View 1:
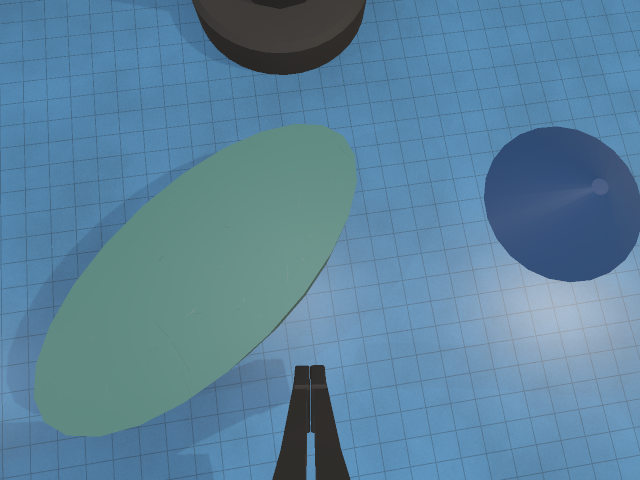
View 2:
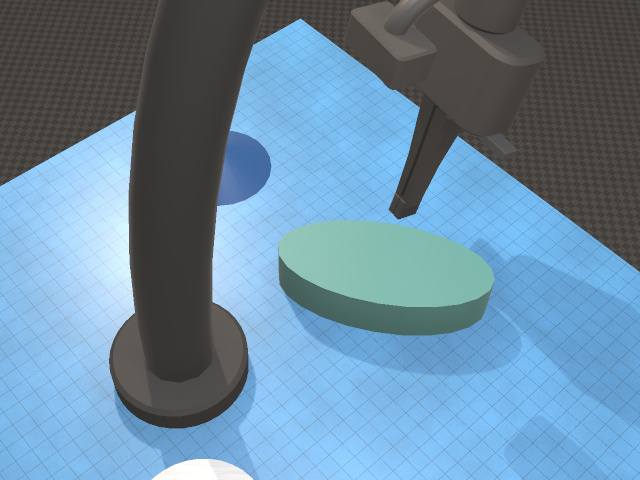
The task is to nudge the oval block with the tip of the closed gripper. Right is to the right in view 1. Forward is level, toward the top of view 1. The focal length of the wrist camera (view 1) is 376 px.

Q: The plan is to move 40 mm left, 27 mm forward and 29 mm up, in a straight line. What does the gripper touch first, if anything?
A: The oval block
